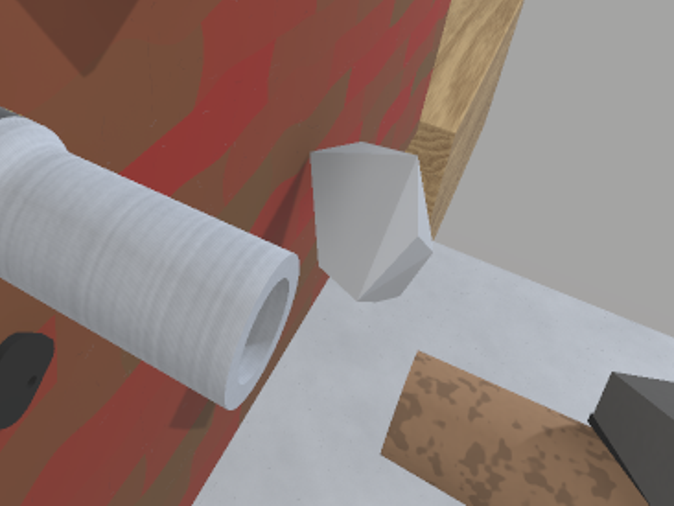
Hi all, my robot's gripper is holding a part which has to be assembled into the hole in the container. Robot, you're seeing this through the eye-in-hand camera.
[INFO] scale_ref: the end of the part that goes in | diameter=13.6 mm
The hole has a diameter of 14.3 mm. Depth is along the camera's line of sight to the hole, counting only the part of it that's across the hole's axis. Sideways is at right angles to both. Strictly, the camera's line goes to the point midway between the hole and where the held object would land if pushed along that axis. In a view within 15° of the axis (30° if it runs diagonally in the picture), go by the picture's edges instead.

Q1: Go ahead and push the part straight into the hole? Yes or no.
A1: Yes. It's lined up and straight, so slide it straight in.
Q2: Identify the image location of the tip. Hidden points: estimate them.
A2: [399, 401]
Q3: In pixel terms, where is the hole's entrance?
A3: [264, 330]
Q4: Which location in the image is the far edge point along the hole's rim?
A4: [275, 335]
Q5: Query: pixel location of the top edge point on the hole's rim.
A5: [287, 278]
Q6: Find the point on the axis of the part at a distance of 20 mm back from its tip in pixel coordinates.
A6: [583, 495]
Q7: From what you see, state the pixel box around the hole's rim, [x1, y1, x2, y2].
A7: [238, 278, 289, 384]
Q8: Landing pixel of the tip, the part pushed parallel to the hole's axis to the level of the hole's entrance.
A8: [264, 332]
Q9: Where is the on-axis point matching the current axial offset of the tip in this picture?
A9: [400, 399]
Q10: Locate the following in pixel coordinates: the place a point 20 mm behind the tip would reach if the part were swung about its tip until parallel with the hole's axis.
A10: [583, 495]
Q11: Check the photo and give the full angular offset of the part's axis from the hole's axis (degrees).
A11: 0°
